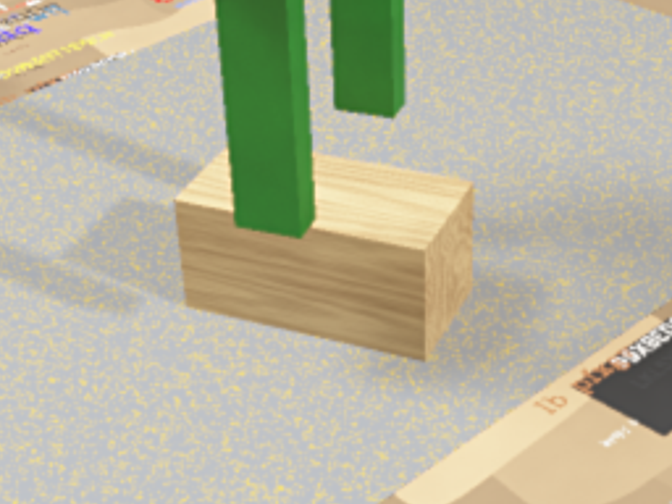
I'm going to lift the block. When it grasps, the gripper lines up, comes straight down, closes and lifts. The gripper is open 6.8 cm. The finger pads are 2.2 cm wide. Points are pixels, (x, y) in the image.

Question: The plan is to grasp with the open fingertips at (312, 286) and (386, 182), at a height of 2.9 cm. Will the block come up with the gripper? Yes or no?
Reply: Yes
